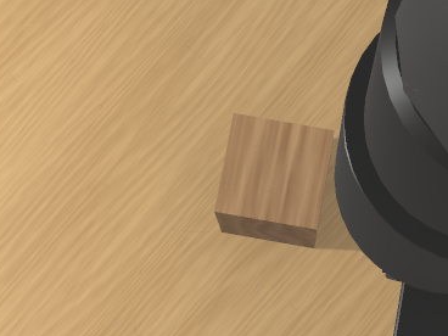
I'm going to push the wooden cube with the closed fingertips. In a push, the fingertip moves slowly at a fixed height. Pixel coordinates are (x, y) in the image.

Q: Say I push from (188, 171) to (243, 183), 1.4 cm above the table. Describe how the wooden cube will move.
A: It slides along with almost no turn.
